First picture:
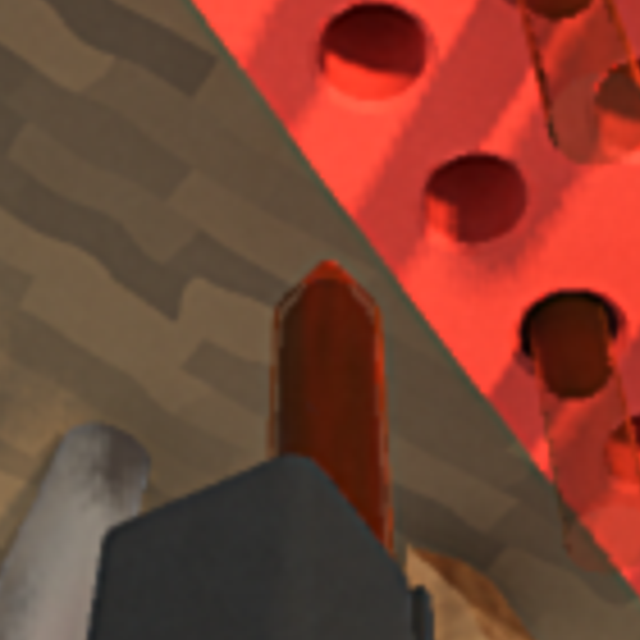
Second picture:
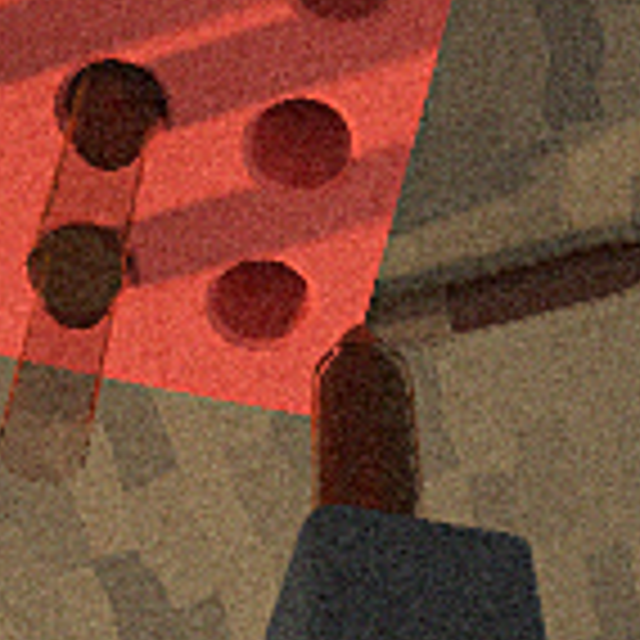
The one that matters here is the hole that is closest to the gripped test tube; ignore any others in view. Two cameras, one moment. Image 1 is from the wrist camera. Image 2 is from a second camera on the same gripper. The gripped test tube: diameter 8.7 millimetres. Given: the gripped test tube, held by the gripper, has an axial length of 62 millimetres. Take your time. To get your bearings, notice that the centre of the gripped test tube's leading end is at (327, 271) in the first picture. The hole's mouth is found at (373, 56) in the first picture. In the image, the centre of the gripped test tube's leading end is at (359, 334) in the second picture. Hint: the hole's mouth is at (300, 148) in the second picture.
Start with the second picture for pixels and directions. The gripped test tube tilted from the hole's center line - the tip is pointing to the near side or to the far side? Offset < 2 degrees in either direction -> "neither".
neither

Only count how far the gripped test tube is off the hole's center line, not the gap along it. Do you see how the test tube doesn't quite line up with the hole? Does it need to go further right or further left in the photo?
It needs to go further left.

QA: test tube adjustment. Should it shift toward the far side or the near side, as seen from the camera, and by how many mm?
Near side, 1 mm

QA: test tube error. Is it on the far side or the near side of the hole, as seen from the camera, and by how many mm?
Far side, 1 mm
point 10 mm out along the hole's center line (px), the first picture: (375, 103)
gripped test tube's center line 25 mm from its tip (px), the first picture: (328, 459)
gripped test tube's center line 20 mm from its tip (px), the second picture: (366, 469)
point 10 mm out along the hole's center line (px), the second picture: (300, 191)
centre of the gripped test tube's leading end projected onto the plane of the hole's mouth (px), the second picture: (349, 158)
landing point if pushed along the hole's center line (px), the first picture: (326, 81)
